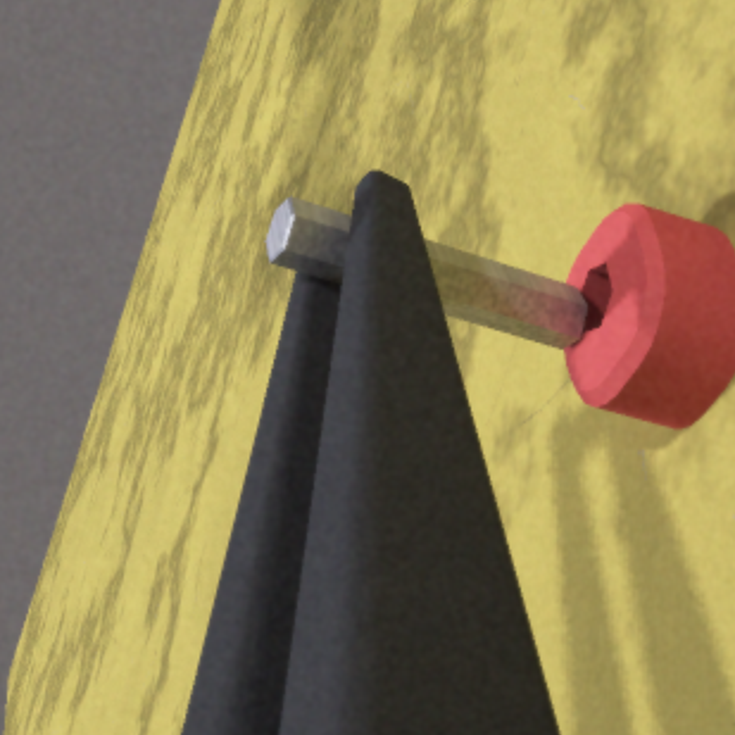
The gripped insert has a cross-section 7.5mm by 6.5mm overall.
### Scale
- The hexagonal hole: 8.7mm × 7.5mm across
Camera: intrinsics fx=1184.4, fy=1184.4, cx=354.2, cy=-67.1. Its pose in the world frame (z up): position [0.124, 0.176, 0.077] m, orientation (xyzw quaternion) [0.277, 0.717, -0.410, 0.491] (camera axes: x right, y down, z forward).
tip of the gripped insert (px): (571, 318)
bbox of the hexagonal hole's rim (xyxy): [577, 263, 611, 332]
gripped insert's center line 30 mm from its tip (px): (347, 250)
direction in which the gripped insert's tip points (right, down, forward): [0.89, 0.35, 0.29]
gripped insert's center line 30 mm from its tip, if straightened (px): (336, 251)
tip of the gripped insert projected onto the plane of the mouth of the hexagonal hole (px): (575, 319)
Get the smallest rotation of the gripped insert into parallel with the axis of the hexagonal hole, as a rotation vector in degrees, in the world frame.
[4, 6, 0]
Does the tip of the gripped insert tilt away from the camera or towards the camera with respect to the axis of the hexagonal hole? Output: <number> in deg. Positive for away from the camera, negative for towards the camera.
7.1
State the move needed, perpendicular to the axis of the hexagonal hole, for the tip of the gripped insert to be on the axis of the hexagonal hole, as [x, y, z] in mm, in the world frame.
[-4.6, 0.5, 0.0]
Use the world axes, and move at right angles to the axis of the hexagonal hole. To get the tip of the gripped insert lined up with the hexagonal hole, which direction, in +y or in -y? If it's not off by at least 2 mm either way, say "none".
none
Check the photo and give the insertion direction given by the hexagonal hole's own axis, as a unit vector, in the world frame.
[0.00, 0.00, -1.00]
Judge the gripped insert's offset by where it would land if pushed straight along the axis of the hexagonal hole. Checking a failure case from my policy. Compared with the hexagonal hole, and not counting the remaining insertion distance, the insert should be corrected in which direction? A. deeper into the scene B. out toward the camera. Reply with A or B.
B
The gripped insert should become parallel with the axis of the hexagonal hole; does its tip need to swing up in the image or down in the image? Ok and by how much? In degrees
up, 1.0 degrees
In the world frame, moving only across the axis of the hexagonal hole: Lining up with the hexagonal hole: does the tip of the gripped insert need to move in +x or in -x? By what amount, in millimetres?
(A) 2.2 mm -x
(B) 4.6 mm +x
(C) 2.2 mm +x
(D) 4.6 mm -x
D
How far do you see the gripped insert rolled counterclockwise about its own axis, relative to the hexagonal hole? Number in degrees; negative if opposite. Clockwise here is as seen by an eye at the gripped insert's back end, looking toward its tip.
13.5
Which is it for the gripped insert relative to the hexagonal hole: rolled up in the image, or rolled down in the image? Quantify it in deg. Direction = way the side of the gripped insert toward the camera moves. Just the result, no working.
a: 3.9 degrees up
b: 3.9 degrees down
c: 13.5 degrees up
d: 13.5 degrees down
c
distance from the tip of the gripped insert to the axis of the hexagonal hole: 4.6 mm
